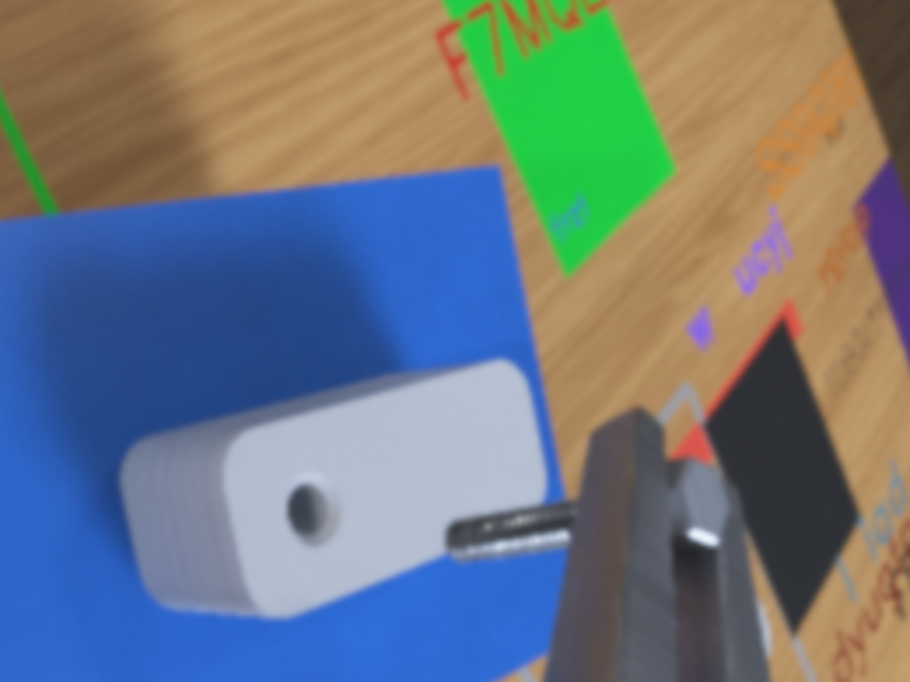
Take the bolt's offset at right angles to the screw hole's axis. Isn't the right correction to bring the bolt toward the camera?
Yes
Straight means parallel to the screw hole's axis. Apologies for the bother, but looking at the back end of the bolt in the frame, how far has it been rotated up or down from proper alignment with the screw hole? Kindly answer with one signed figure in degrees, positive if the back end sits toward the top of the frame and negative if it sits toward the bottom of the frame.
+6°
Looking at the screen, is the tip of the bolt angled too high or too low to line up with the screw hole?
Too low
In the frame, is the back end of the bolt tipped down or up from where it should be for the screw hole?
up
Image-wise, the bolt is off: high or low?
Low
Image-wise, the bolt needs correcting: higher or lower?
Higher
